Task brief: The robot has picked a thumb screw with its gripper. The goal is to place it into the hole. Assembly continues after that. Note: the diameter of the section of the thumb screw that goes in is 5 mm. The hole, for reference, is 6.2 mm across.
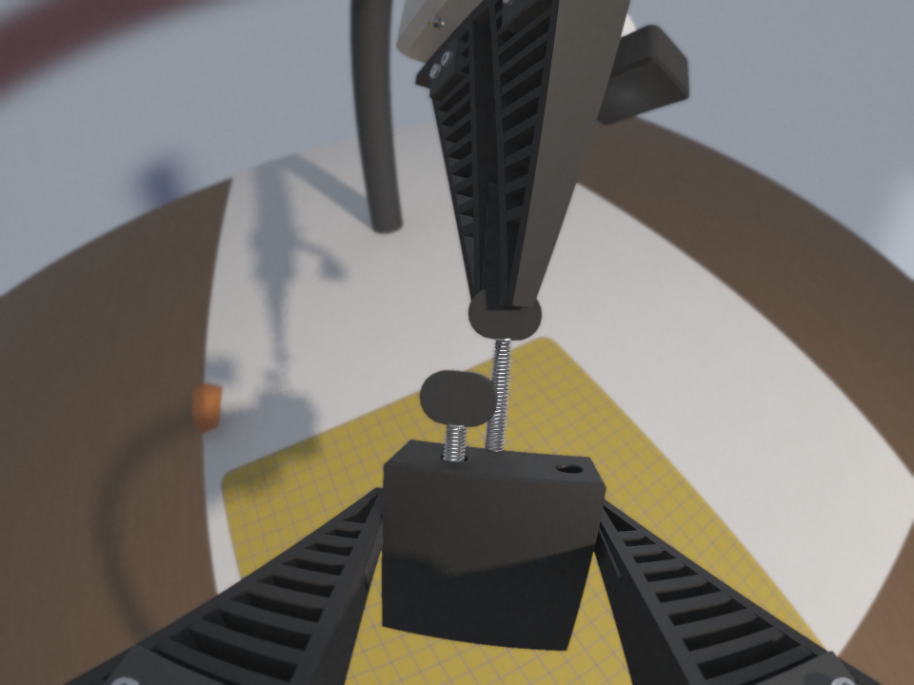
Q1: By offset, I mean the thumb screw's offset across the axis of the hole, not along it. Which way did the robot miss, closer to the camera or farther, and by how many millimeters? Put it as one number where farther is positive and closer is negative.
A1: +6.1 mm
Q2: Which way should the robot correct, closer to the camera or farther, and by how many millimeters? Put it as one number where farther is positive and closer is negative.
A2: -6.1 mm
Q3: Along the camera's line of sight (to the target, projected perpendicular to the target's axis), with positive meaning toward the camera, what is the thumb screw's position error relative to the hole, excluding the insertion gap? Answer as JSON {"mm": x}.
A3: {"mm": -6.1}
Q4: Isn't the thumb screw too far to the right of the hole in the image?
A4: No
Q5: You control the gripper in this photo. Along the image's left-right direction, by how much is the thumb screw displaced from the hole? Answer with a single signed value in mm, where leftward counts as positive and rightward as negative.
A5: +18.2 mm
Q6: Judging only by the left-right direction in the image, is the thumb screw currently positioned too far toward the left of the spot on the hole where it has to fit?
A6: Yes
